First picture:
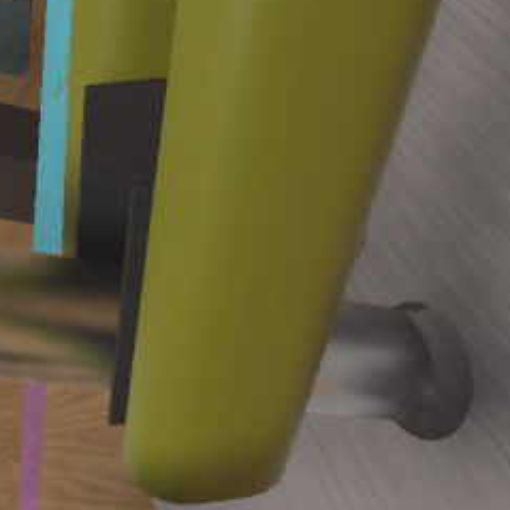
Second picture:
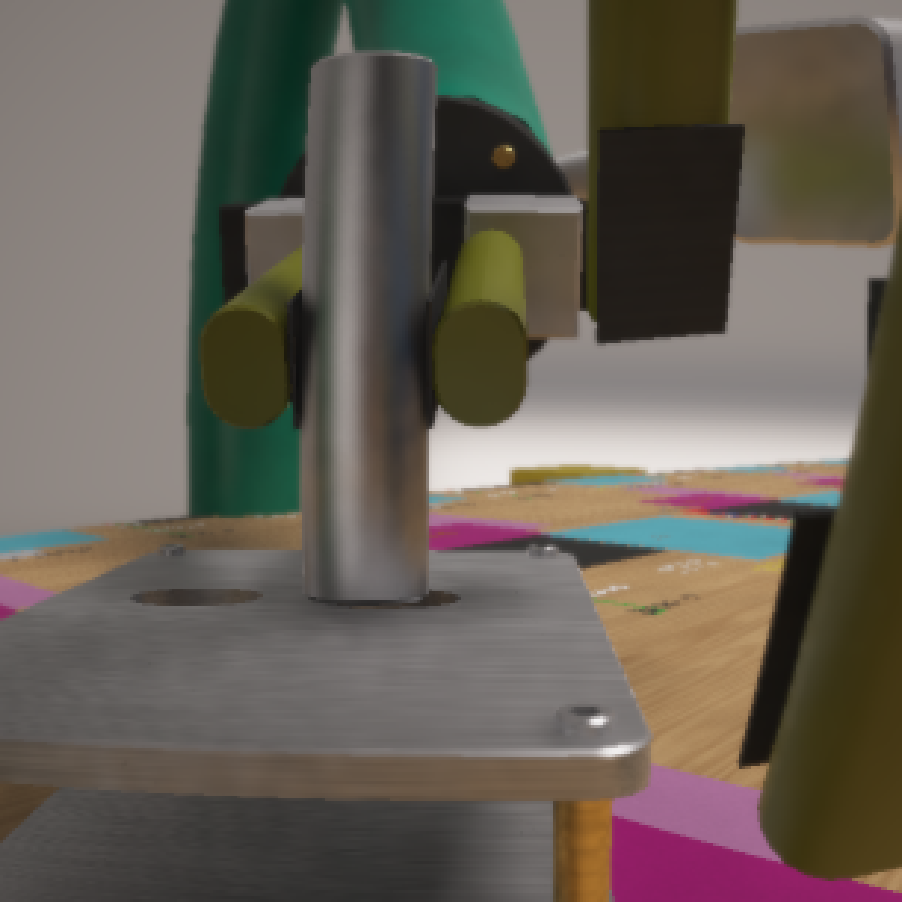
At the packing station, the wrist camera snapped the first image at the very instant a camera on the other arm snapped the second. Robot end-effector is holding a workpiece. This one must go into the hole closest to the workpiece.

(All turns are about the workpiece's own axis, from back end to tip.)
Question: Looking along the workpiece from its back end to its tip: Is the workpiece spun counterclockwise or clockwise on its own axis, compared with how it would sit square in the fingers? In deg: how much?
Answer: 0°
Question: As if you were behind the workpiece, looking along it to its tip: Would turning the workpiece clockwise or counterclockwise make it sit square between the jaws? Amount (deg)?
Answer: 0°
